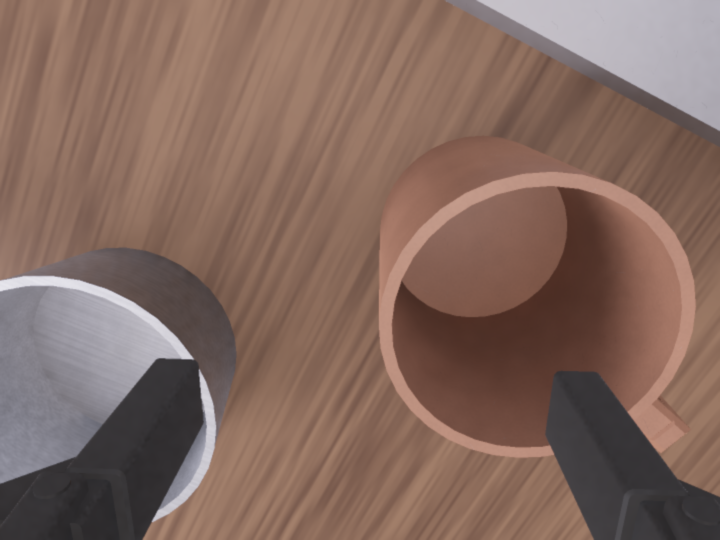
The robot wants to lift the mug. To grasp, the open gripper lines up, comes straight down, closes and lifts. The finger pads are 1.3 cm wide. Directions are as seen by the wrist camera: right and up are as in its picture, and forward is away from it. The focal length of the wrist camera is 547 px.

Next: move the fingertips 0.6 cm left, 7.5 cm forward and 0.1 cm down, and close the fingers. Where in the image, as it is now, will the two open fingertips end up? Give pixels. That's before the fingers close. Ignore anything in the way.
(246, 348) and (454, 354)

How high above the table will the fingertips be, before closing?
6.7 cm

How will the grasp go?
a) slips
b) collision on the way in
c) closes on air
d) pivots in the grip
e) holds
e

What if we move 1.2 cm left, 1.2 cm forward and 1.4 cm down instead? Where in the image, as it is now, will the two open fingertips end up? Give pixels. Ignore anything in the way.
(167, 442) and (478, 454)

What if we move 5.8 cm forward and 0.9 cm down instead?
(255, 378) and (484, 386)
